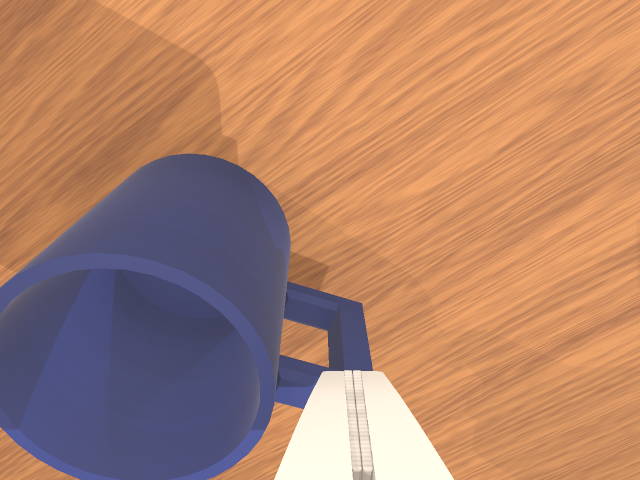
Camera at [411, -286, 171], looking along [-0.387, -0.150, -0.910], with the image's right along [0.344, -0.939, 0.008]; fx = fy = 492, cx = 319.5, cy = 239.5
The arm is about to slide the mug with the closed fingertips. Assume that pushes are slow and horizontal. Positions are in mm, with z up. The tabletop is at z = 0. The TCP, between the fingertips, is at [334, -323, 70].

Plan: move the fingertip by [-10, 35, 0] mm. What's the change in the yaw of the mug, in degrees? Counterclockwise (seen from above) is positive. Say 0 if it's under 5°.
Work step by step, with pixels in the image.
The push goes from [351, 376] to [211, 370].
In the image, it goes mostly left.
The center of mass is at [195, 294]. Projected to the push's height, it's at [165, 365].
The push's line passes through the center of mass.
Pushing left, through the center of mass, slides it with almost no turn.
Answer: 0
